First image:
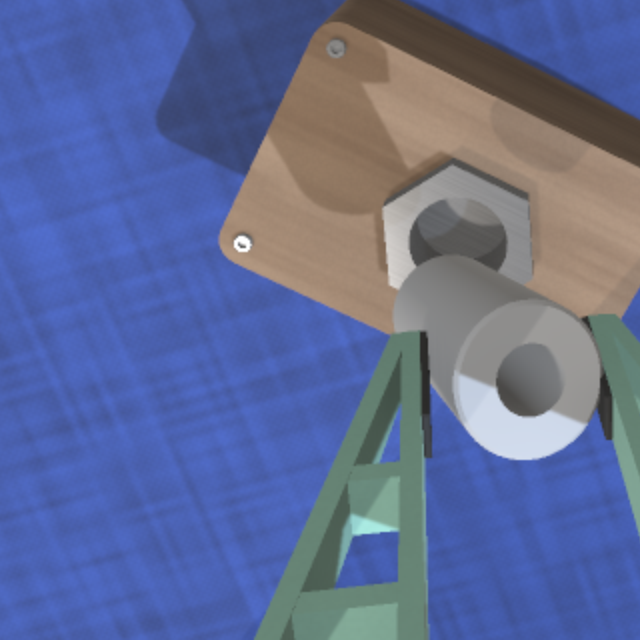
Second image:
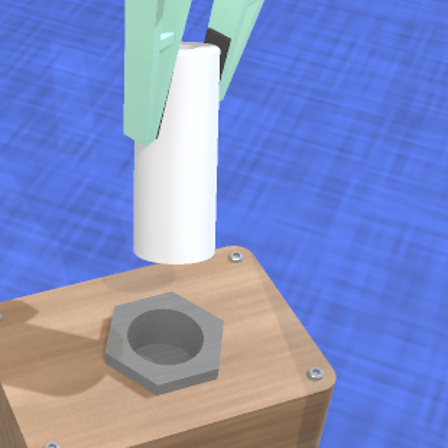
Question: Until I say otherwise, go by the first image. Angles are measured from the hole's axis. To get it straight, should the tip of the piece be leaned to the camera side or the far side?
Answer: Lean it 21.2° to the camera side.
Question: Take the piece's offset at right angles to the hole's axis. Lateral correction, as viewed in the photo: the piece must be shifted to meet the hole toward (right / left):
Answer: Left
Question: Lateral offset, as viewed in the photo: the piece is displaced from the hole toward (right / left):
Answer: Right
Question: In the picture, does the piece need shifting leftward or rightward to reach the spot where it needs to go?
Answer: It needs shifting leftward.
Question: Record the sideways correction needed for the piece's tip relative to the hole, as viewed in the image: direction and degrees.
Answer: Right, 13.3°
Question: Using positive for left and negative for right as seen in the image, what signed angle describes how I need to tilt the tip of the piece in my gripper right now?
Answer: -13.3°
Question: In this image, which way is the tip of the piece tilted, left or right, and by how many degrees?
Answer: Left, 13.3 degrees
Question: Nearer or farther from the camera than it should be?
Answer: nearer
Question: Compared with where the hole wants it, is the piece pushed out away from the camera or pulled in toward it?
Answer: Pulled in
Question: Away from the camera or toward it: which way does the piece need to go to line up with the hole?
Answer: away
